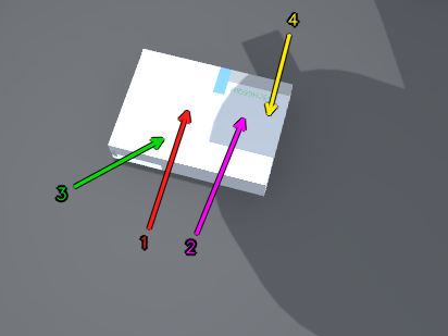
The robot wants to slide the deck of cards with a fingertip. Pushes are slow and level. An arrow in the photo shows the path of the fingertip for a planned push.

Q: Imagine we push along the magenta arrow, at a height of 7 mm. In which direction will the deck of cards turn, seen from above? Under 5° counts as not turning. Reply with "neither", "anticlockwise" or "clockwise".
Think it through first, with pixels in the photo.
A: The push goes from (196, 233) to (242, 119).
In the photo, it goes mostly up.
The center of mass is at (202, 121).
The push's line passes right of the center of mass.
Pushing up, right of the center of mass, turns it counterclockwise.
Answer: anticlockwise
